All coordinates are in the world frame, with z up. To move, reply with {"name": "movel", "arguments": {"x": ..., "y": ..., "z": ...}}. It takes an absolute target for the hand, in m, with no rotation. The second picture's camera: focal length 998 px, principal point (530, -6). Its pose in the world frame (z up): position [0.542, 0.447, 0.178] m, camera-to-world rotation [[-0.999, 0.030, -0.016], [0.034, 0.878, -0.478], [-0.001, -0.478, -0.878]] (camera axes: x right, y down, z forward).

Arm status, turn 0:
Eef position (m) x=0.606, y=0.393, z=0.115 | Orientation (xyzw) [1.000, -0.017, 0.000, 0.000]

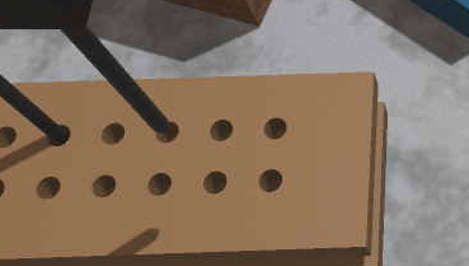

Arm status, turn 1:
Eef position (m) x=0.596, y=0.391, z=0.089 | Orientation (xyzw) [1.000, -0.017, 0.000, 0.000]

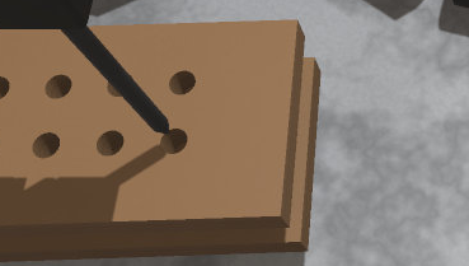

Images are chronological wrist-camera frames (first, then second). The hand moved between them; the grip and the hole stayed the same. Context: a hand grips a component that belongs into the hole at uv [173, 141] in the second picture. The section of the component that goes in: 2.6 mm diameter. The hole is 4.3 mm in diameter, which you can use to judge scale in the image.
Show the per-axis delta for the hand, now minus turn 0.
x=-0.010, y=-0.002, z=-0.026

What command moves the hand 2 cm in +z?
{"name": "movel", "arguments": {"x": 0.596, "y": 0.391, "z": 0.109}}
